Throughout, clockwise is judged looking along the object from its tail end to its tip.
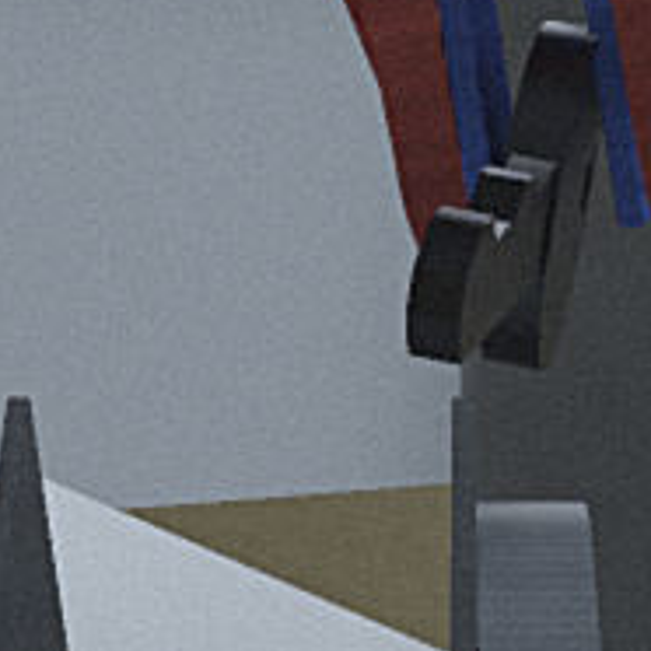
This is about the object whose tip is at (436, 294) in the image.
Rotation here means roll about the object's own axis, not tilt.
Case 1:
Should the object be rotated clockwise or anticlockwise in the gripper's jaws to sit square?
clockwise

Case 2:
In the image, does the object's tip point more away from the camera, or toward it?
toward

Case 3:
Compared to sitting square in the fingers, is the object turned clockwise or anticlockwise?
anticlockwise
